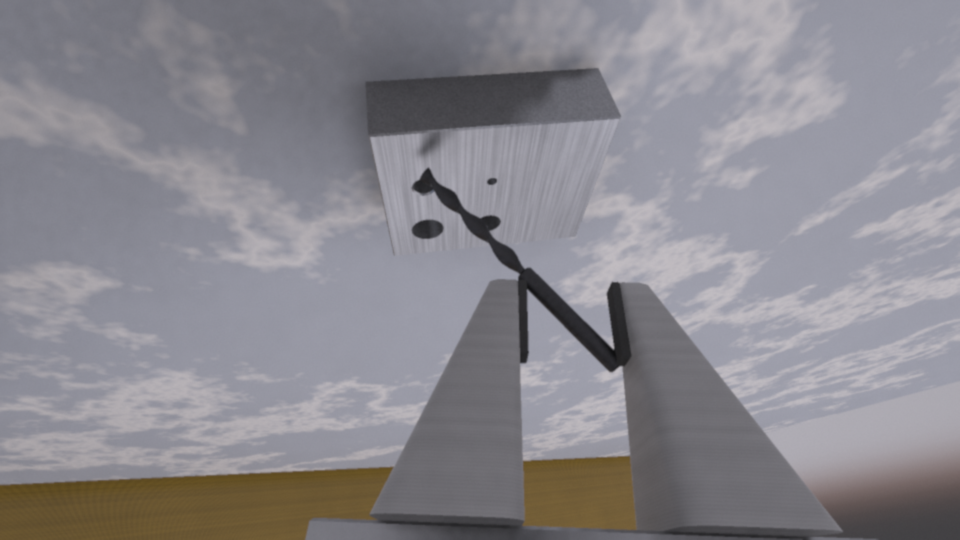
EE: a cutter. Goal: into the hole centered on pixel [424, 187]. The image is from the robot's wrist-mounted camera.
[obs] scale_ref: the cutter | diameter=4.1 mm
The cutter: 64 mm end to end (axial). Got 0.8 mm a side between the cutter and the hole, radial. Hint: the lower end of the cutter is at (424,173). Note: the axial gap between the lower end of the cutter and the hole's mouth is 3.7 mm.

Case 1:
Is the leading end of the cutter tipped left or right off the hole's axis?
Left
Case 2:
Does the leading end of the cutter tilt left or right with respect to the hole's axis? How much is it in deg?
33° left
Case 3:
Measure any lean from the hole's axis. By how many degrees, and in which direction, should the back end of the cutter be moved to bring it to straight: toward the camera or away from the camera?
9°, toward the camera
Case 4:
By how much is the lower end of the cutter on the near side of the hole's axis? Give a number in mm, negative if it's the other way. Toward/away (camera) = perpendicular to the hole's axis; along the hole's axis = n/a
9
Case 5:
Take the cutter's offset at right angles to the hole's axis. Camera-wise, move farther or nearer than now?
Farther
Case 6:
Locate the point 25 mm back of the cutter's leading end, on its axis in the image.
(492,242)
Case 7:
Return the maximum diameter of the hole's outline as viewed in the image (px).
21
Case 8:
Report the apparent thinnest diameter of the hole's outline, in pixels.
15
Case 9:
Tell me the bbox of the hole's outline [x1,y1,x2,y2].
[413, 179, 434, 194]
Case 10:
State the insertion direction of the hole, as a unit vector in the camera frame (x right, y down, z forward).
[-0.16, -0.85, 0.50]
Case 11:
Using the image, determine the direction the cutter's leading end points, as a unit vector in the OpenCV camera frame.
[-0.67, -0.70, 0.25]
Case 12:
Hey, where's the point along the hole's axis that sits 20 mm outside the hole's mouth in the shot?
(431,248)
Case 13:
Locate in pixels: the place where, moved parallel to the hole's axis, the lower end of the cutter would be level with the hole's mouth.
(423,162)
